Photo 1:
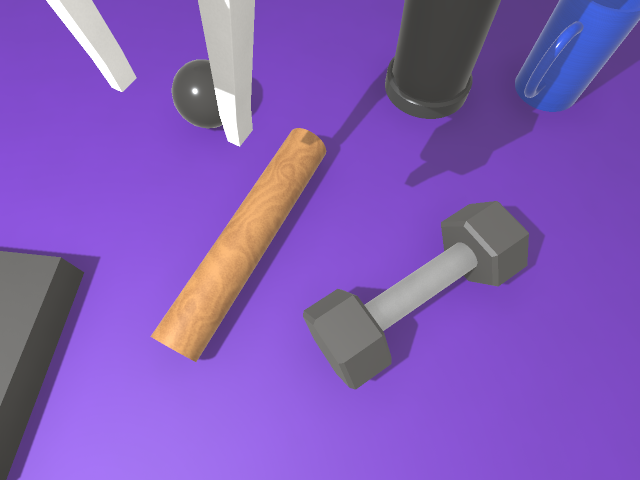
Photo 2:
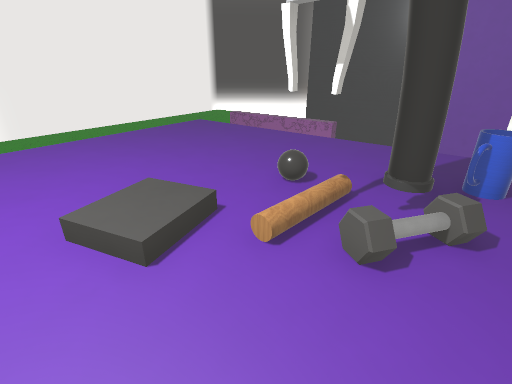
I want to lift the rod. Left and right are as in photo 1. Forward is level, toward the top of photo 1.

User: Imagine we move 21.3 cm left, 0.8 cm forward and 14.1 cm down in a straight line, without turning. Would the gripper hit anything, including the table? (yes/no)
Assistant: no
